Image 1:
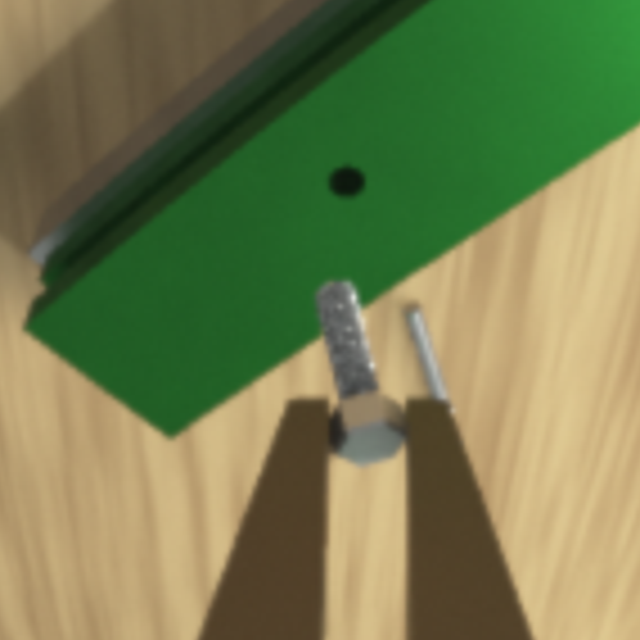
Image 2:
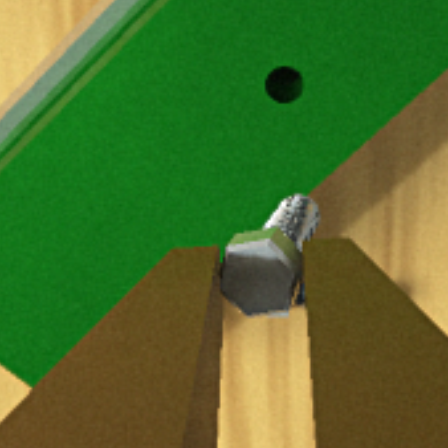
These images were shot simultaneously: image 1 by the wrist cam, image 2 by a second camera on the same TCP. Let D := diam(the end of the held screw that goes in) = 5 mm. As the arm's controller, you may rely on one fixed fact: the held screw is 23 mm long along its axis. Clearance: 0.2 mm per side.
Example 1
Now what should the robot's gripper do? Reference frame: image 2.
Swing the held screw's tail end 12° right and 10° farther from the camera, pivoting on its tip. Move the held screw 1 mm left and 4 mm closer to the camera. Then guide it straight in.
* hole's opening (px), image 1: (346, 182)
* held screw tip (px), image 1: (334, 294)
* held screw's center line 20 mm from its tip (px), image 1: (367, 427)
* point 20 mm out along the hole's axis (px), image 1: (344, 265)
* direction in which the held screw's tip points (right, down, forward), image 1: [-0.19, -0.80, 0.57]
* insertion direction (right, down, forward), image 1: [0.01, -0.70, 0.72]
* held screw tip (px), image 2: (299, 214)
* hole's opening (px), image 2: (284, 85)
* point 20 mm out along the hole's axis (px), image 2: (287, 143)
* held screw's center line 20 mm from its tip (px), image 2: (262, 272)
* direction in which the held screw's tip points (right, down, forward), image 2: [0.19, -0.31, 0.93]
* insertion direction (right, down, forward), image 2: [-0.03, -0.47, 0.88]
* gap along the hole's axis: 31 mm
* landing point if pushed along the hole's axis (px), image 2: (293, 112)
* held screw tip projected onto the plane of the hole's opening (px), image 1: (340, 157)

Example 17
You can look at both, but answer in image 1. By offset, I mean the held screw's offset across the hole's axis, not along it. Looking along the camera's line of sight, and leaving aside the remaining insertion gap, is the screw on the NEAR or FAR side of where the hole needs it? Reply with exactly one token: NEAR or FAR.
NEAR

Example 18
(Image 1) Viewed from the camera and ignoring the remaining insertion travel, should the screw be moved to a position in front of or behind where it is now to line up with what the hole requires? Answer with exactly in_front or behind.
behind

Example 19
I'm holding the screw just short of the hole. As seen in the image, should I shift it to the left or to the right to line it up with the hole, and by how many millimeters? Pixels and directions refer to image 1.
To the right, 1 mm

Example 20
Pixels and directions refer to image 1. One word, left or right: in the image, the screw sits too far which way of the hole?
left
